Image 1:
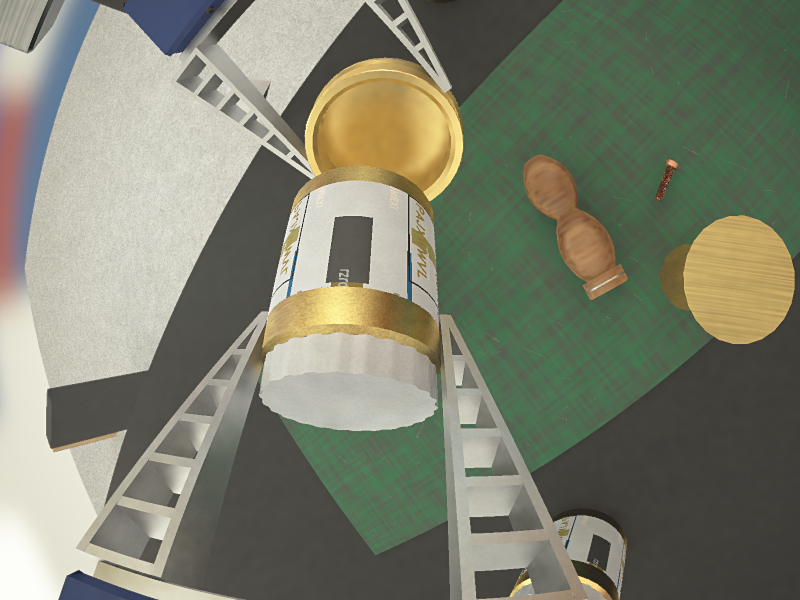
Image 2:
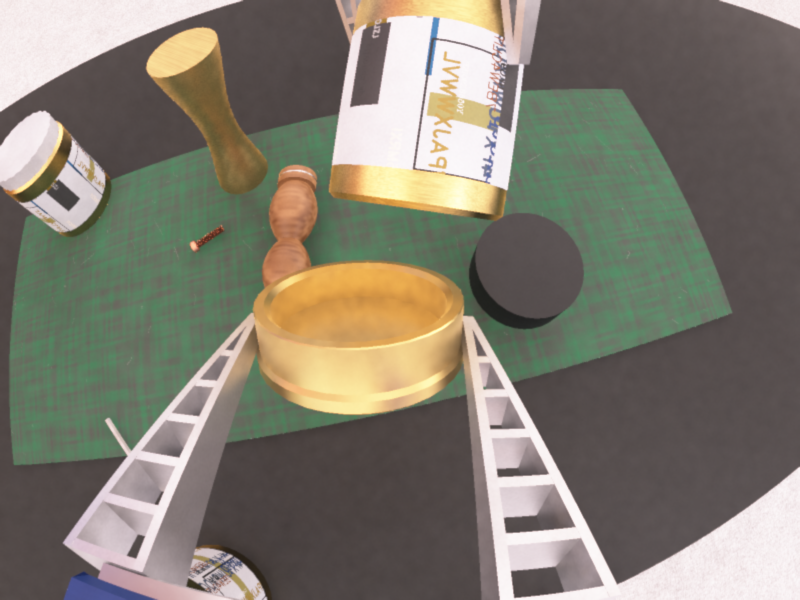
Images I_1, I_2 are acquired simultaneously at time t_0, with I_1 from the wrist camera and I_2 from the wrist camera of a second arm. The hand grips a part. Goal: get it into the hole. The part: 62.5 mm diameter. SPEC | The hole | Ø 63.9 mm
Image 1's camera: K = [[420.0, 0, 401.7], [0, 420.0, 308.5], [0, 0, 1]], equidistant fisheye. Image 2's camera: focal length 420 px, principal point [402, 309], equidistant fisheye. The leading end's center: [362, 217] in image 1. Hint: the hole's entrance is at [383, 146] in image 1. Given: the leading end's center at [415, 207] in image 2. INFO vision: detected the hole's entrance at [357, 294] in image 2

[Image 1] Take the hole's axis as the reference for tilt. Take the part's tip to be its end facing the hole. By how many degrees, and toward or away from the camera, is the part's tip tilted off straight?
13 degrees, toward the camera.
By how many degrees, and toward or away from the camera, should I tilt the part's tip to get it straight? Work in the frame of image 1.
13 degrees, away from the camera.
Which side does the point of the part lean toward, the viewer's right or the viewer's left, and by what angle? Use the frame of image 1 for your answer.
The viewer's left, 4°
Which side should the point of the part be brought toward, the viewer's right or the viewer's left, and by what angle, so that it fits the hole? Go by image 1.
The viewer's right, 4°
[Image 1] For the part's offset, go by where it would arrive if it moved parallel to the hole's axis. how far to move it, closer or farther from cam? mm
closer, 23.2 mm
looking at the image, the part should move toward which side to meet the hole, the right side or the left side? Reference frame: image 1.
the right side
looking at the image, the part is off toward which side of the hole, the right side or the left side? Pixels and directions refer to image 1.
the left side
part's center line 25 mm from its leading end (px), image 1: [358, 261]
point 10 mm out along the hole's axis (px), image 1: [381, 155]
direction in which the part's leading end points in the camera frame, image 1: [0.00, -0.85, 0.53]
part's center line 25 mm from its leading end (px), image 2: [425, 139]
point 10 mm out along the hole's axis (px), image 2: [356, 268]
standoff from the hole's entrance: 28.9 mm
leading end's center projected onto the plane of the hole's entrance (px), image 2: [414, 282]
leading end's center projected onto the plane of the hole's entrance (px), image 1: [368, 187]
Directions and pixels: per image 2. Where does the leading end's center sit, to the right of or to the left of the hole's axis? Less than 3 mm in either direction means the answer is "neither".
right
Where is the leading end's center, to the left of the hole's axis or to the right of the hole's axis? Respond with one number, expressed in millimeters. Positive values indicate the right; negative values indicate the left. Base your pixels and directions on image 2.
20.9
